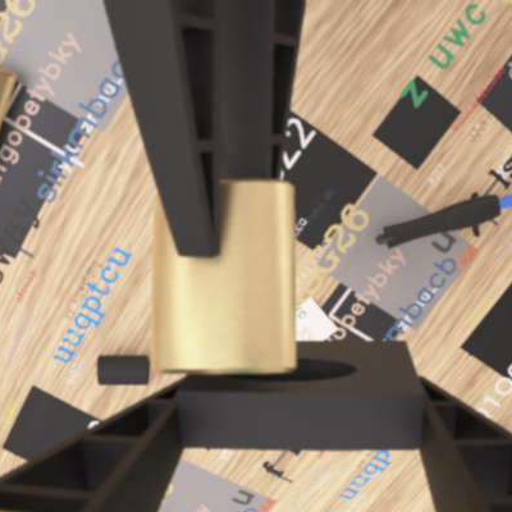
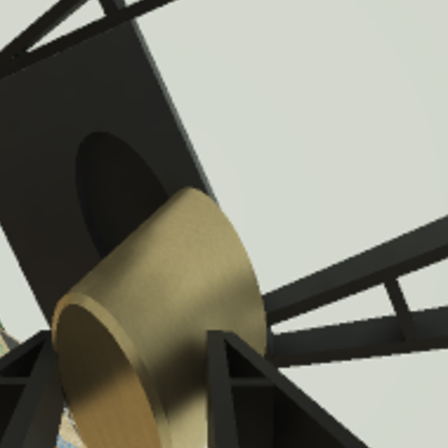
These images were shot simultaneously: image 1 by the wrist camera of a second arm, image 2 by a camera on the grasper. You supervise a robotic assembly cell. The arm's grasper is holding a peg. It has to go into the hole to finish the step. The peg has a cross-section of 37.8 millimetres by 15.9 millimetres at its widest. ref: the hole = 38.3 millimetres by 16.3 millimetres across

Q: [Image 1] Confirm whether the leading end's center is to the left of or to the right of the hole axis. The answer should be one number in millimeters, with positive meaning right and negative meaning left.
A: -16.1

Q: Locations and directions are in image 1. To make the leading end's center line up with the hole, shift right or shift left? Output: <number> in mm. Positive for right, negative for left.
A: +16.1

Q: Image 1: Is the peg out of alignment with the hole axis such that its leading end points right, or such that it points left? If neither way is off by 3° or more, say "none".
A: none

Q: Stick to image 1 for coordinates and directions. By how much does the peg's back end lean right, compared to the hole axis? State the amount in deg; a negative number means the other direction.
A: +2

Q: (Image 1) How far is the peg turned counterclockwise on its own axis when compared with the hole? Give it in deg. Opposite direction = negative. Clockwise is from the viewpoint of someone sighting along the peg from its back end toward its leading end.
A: -7

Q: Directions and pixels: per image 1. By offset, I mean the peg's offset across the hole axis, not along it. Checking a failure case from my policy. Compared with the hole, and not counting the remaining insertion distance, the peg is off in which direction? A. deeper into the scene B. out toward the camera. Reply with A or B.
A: B

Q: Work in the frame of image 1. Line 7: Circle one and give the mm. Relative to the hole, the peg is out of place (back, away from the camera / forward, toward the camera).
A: Forward, toward the camera, 8.3 mm

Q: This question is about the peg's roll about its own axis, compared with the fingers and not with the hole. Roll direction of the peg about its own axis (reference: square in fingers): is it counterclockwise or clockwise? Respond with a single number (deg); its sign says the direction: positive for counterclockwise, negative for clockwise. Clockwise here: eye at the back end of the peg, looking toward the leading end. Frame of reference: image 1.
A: +19

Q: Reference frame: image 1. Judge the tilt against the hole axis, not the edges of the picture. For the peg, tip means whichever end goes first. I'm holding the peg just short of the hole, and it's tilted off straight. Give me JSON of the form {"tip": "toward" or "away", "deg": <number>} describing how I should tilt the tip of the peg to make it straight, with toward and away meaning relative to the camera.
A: {"tip": "away", "deg": 23}
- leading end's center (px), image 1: [222, 373]
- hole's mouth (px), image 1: [284, 369]
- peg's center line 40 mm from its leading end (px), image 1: [222, 215]
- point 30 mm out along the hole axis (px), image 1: [282, 257]
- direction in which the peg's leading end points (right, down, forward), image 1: [0.02, 1.00, -0.09]
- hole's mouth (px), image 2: [134, 227]
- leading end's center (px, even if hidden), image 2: [219, 282]
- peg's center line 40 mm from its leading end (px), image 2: [130, 387]
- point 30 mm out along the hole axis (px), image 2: [123, 266]
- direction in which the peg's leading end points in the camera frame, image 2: [0.40, -0.35, 0.85]
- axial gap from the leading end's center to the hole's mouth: 3.0 mm
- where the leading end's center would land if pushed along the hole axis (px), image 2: [218, 278]
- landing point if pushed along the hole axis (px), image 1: [222, 384]

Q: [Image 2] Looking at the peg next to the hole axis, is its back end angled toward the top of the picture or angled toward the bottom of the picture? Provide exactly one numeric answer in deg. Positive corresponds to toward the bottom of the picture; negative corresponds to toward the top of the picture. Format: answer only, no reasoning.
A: +11

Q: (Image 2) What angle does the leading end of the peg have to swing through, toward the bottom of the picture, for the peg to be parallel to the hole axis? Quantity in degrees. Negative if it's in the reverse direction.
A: +11
